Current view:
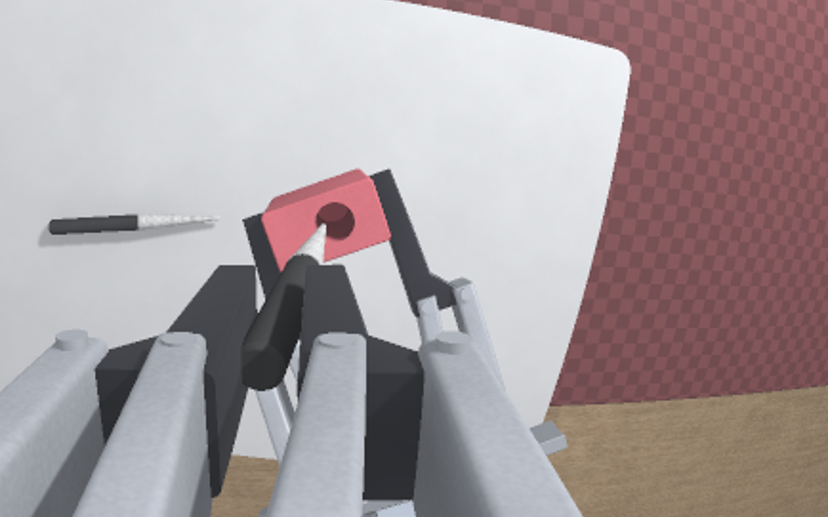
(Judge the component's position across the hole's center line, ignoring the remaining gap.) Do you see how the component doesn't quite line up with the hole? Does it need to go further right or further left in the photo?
It needs to go further right.

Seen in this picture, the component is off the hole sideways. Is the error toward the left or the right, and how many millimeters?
Toward the left, 4.2 mm

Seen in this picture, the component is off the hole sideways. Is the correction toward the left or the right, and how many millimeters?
Toward the right, 4.2 mm

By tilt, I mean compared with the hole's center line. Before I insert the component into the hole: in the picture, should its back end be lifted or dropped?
Lifted

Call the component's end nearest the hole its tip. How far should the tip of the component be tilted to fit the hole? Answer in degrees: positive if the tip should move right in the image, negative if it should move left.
-6°

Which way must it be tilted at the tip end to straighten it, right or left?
left

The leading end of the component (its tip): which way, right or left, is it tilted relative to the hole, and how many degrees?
Right, 6°
